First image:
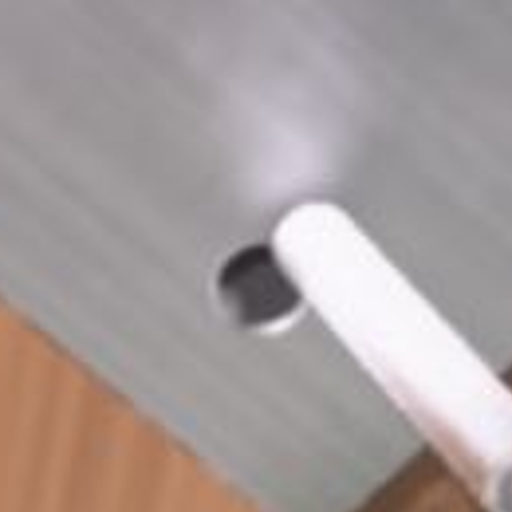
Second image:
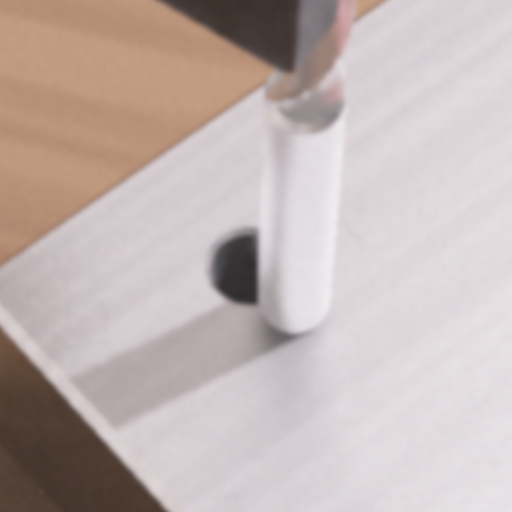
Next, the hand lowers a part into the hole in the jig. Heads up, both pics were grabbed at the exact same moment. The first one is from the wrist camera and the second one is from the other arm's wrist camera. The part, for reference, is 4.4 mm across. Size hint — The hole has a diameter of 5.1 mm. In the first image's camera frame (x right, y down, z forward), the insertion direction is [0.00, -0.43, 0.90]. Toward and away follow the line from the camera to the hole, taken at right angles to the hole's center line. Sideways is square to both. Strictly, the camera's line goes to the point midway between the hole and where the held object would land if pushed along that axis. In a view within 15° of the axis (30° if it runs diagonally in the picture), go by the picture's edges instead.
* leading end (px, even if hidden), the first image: (309, 238)
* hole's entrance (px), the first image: (262, 287)
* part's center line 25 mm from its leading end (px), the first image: (483, 432)
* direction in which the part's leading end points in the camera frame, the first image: [-0.17, -0.40, 0.90]
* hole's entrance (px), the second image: (250, 266)
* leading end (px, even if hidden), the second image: (293, 301)
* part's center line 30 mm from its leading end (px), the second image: (304, 102)
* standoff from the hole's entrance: 0.4 mm
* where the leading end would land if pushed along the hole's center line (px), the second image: (293, 305)
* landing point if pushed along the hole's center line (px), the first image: (308, 235)
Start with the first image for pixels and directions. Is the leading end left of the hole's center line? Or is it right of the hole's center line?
right
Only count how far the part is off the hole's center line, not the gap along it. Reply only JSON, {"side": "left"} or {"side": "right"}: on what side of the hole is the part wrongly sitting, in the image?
{"side": "right"}
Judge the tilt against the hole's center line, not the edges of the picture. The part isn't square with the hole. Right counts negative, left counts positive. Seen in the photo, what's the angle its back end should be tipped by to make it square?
9°
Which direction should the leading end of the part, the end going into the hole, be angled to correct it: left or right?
right
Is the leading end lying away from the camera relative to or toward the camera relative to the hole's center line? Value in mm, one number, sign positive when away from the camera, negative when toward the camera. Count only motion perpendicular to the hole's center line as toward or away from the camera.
-2.0
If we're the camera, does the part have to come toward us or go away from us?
away from us
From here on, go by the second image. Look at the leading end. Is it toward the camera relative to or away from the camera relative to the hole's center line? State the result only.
toward
